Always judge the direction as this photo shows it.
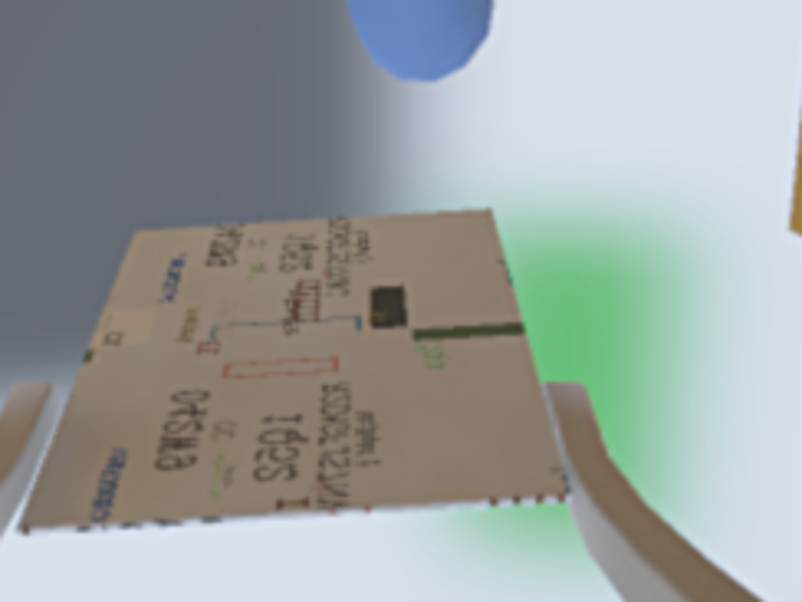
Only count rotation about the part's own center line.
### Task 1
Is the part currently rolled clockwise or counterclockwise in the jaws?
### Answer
counterclockwise
